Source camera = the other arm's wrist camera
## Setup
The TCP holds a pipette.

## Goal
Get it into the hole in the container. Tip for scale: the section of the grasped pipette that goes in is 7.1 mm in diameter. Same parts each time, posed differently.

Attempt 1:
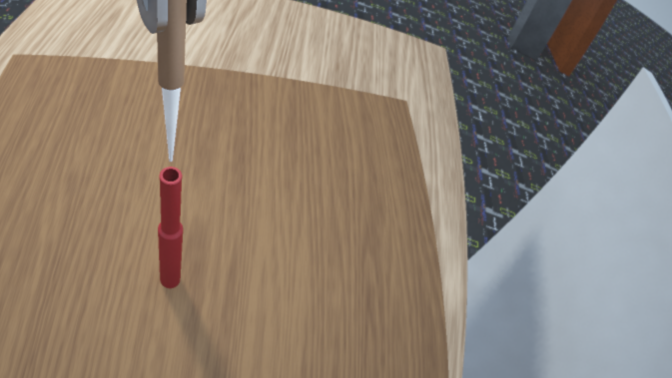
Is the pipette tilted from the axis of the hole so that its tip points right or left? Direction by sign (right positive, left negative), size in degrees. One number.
0
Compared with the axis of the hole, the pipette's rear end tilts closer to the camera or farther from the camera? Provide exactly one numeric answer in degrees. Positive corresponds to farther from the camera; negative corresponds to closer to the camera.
0
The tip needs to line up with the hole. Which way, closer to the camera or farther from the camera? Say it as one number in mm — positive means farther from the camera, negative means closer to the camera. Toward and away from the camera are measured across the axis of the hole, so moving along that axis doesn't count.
0.0
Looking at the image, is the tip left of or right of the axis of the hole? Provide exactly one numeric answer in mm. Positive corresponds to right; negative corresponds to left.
0.0
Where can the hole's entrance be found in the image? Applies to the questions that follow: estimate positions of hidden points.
(170, 175)

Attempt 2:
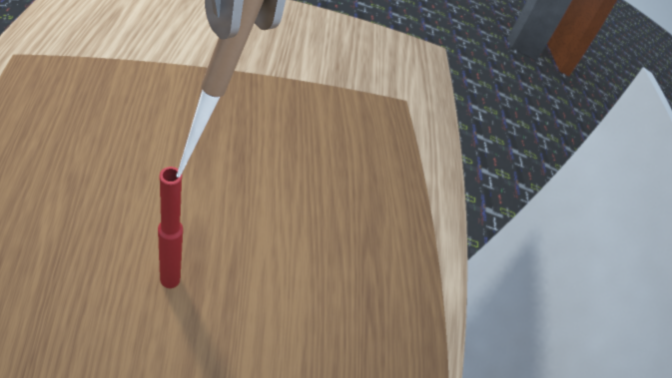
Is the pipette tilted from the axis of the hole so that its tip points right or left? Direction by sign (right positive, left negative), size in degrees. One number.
-15
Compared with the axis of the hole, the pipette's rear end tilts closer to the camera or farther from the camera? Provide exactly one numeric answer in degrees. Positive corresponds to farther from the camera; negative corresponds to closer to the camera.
11
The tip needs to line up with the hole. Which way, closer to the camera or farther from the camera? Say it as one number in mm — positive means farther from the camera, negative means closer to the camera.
6.9
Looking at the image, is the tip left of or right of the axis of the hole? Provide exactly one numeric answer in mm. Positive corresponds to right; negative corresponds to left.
3.4
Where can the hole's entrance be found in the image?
(170, 175)
